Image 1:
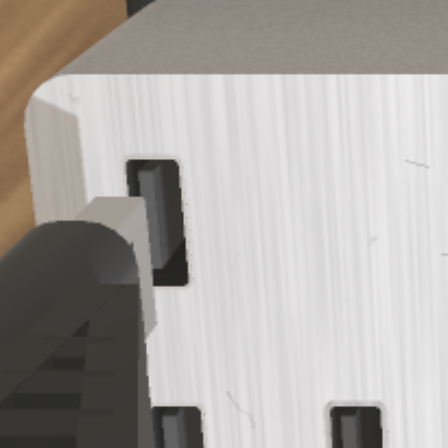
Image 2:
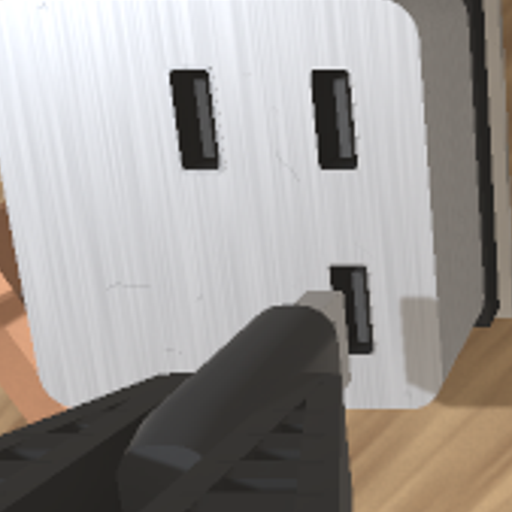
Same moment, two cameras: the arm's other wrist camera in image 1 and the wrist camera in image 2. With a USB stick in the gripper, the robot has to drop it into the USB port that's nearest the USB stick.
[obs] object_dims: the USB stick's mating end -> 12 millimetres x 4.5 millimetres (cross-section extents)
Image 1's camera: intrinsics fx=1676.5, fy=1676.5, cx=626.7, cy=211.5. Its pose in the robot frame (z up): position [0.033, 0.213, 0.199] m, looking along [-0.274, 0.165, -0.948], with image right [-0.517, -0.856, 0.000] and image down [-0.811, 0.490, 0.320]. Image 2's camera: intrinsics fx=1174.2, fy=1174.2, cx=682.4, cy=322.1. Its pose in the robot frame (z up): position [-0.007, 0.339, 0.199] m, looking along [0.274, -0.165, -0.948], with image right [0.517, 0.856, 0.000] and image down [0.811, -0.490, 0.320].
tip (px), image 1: (126, 261)
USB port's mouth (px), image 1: (157, 223)
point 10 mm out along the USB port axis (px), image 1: (127, 260)
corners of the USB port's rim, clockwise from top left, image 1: (124, 159), (178, 159), (189, 285), (137, 285)
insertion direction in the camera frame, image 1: [0.00, -0.32, 0.95]
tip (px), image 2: (329, 336)
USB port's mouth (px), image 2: (352, 309)
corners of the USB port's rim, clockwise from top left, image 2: (328, 264), (366, 264), (374, 353), (337, 353)
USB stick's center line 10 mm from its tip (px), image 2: (304, 364)
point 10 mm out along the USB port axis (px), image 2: (330, 334)
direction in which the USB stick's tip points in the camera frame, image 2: [0.00, -0.32, 0.95]
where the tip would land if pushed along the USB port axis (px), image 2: (352, 310)
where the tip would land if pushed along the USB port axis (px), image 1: (157, 222)
